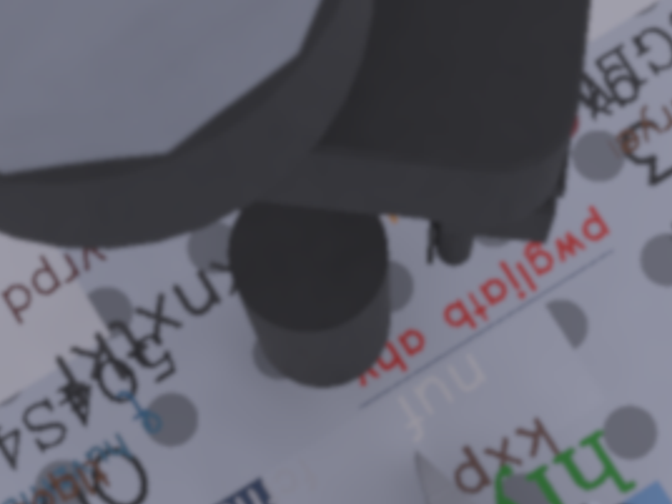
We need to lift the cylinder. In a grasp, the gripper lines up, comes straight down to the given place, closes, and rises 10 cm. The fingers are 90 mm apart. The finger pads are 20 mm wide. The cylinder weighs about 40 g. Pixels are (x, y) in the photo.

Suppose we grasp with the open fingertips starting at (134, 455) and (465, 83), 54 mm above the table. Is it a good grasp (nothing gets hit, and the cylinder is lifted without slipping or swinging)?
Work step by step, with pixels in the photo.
Way in: clear.
The fingers overlap it by 21 mm from their tips.
Width at the pads: 27 mm
Once gripped, the pads press on it head-on.
Weight: about 40 g
Center of mass: (316, 290), 3 mm horizontally from the middle of where it's gripped
The pads can hold that.
Answer: Yes.
